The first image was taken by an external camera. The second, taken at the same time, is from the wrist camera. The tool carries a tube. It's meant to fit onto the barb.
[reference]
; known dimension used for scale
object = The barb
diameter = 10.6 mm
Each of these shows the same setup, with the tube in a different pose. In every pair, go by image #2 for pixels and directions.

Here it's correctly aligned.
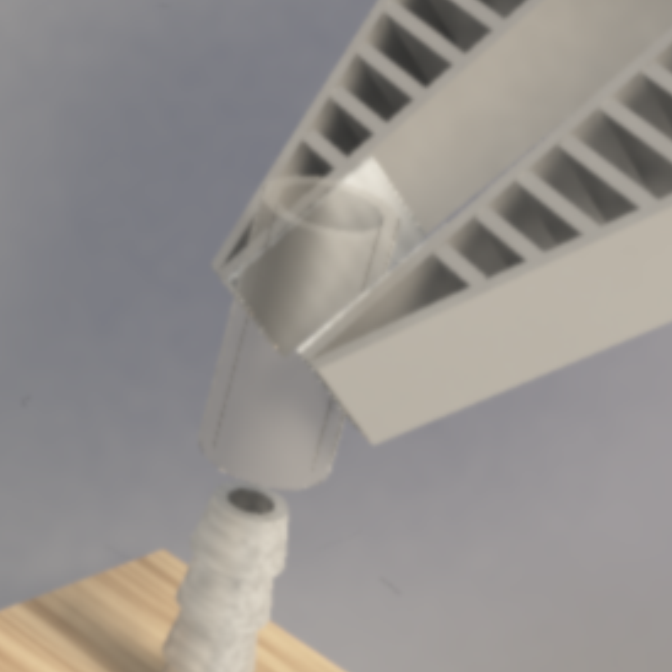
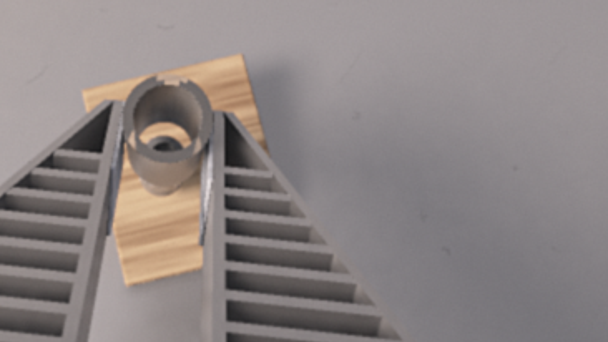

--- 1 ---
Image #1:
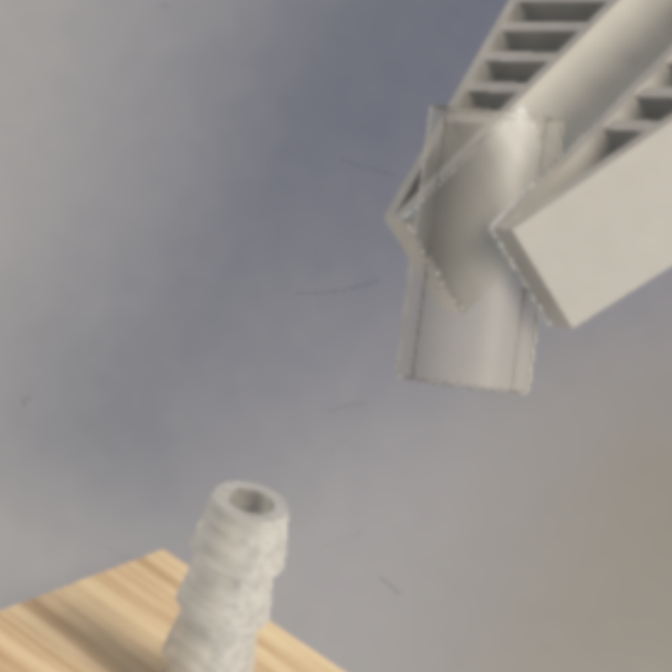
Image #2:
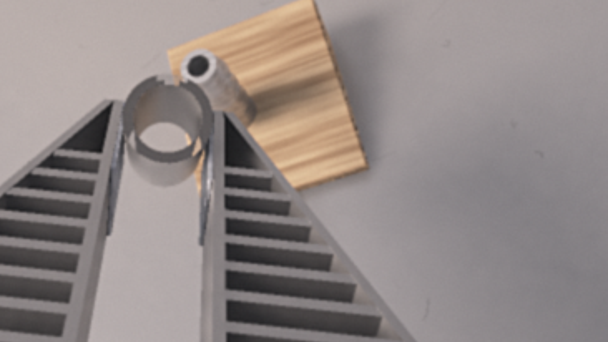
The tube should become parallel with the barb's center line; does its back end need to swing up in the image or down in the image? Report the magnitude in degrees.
11° up
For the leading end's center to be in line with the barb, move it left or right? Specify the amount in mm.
3.1 mm right
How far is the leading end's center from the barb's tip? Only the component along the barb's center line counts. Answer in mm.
13.0 mm

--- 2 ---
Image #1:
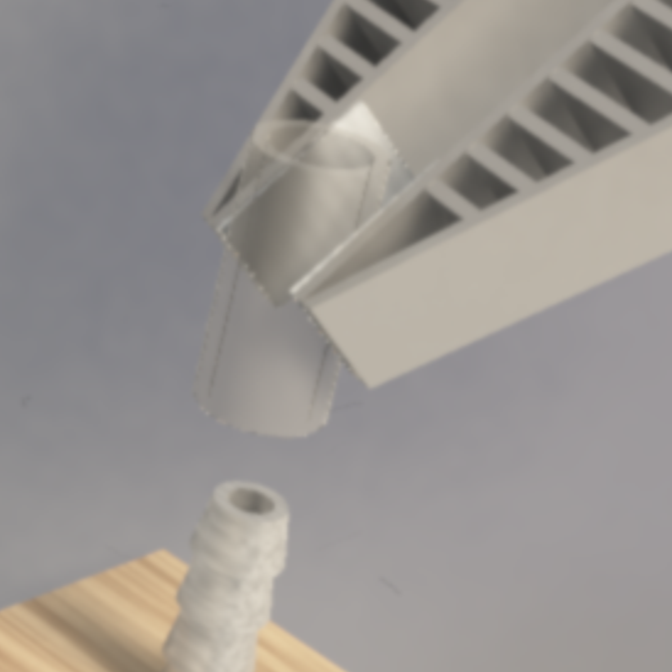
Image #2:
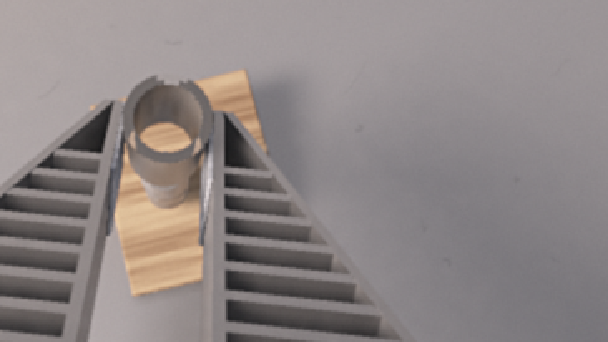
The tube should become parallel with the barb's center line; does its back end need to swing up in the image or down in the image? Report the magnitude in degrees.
0°
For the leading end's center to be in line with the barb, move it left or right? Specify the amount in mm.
0.2 mm left
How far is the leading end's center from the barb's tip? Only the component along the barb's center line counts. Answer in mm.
12.2 mm

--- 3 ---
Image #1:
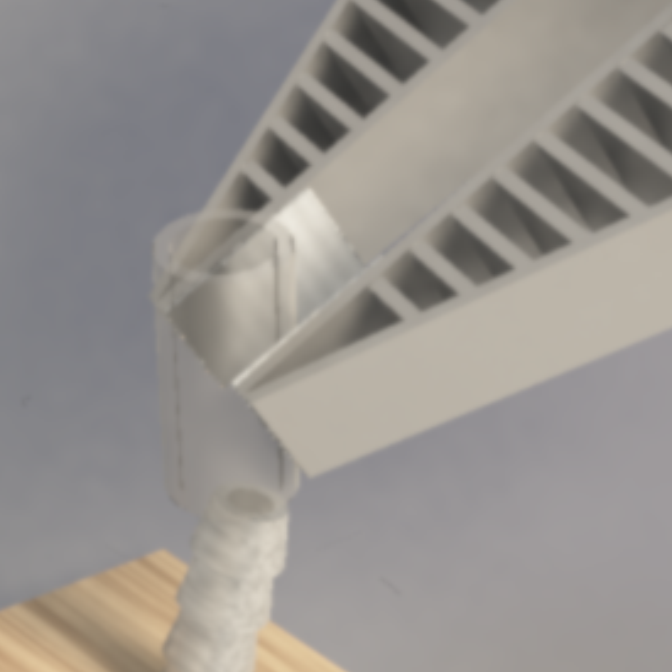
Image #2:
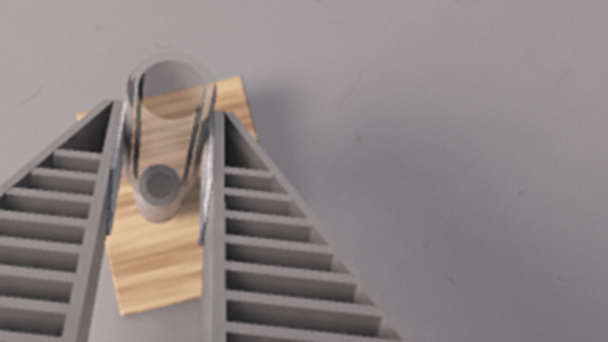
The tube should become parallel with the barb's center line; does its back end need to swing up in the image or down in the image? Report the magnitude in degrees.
16° down
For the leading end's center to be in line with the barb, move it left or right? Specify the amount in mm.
0.3 mm left
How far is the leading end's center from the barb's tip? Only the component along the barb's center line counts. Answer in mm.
2.8 mm

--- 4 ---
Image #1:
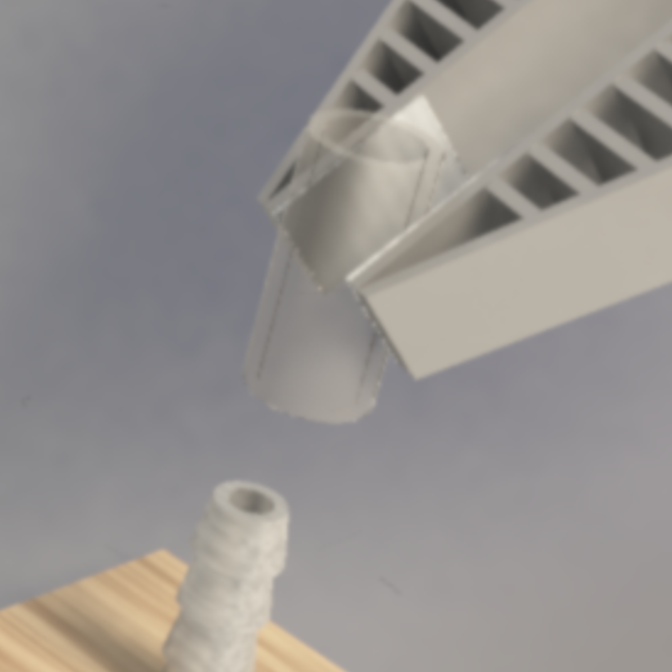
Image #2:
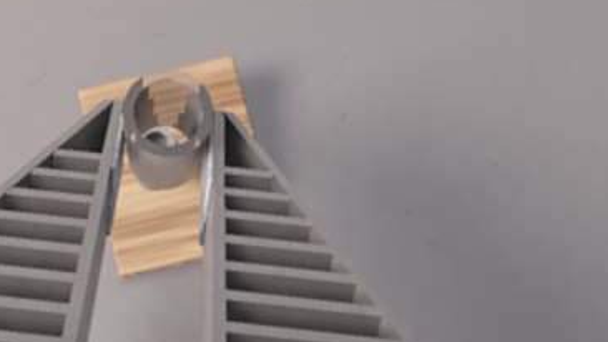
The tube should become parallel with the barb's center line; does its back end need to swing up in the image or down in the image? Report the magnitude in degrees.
0°
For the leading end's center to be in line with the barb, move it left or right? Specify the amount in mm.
1.5 mm left
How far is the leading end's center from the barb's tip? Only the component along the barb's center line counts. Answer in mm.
12.6 mm
